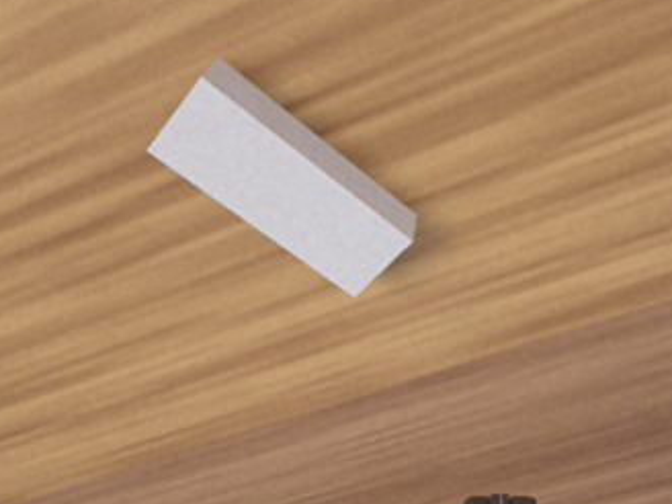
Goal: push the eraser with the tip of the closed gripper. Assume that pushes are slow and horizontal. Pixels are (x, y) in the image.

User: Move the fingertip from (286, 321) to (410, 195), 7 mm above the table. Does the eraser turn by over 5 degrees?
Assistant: Yes.
